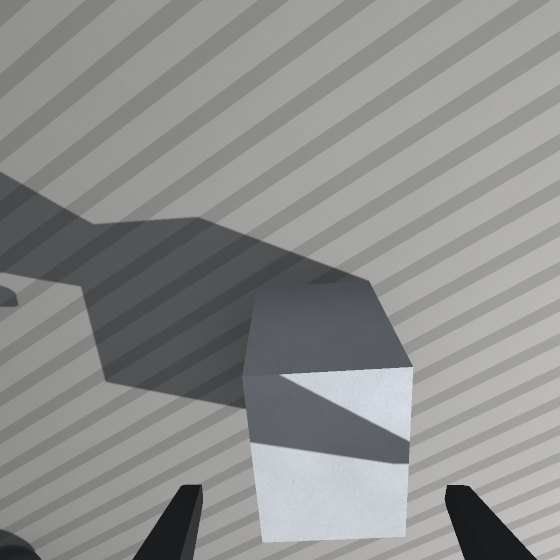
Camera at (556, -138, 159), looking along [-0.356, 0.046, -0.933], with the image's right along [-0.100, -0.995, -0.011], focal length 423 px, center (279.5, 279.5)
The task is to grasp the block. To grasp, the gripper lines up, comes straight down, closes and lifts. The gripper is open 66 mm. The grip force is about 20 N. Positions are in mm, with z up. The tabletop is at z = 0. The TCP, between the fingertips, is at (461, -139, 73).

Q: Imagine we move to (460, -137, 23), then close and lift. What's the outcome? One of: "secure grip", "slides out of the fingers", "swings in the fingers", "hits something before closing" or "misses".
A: secure grip
